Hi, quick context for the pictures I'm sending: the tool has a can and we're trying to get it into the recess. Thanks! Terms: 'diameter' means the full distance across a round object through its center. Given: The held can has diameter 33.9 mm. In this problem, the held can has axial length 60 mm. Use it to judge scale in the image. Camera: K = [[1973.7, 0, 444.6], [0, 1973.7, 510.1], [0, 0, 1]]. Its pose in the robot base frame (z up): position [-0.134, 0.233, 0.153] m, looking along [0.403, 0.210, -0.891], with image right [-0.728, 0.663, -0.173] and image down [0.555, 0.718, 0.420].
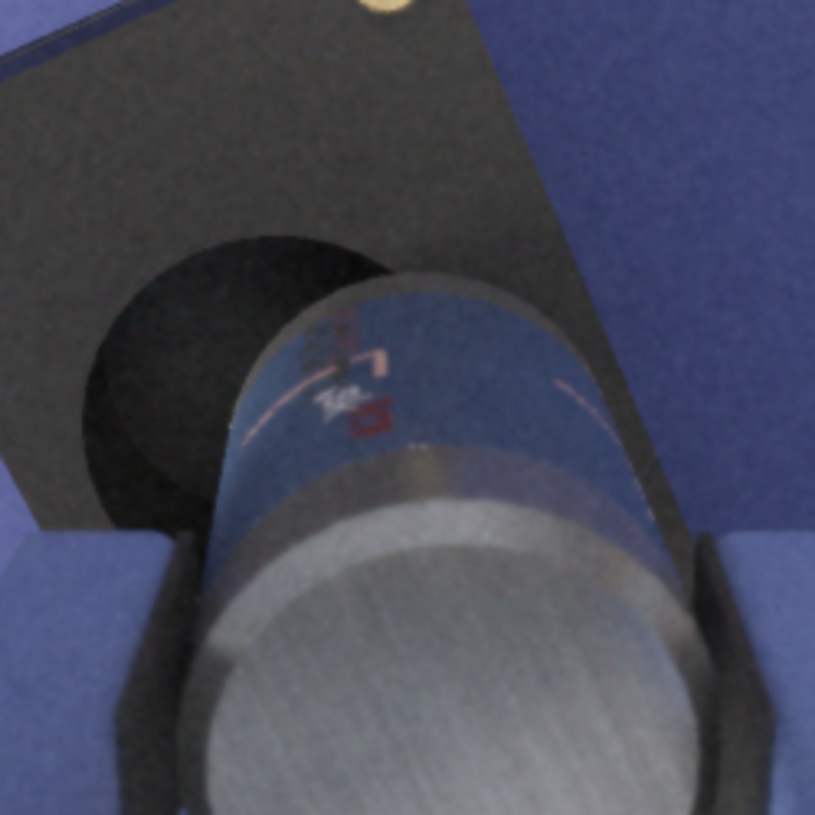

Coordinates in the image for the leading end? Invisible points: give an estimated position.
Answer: [419, 453]

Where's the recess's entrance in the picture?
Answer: [279, 429]

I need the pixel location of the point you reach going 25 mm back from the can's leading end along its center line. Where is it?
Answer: [430, 556]

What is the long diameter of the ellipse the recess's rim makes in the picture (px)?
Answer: 391

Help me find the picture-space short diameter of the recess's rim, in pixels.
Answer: 373

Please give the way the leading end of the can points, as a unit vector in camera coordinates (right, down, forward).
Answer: [-0.05, -0.35, 0.94]

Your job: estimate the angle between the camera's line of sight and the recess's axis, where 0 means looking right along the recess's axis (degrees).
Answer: 16.1

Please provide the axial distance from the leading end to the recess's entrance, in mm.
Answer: 2.8

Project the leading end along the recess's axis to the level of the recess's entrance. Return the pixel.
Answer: [417, 444]

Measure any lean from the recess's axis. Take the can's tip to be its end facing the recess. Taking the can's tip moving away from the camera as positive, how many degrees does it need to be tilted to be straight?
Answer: 1.5°

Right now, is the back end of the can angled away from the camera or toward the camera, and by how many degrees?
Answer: Away from the camera, 1.5 degrees

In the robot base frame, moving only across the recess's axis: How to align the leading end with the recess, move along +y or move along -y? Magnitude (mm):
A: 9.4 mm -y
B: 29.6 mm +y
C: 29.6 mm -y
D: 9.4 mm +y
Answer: A

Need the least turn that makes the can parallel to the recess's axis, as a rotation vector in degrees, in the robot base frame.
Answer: [0, -3, 0]

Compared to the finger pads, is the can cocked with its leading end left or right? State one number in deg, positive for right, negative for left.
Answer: -2.7

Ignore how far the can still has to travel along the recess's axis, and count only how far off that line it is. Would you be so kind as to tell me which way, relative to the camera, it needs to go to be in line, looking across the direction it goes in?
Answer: Toward the camera

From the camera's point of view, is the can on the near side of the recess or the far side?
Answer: The far side.

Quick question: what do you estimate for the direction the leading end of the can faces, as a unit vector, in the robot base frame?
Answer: [0.22, -0.08, -0.97]

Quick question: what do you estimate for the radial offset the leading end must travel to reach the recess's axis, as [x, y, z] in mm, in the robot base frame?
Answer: [7.6, -9.4, 3.1]

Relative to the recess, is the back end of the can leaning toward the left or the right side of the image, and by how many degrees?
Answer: Toward the left side, 3.2 degrees

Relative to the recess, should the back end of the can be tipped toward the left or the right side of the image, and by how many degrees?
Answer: Toward the right side, 3.2 degrees

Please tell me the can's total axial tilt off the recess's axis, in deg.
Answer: 3.5
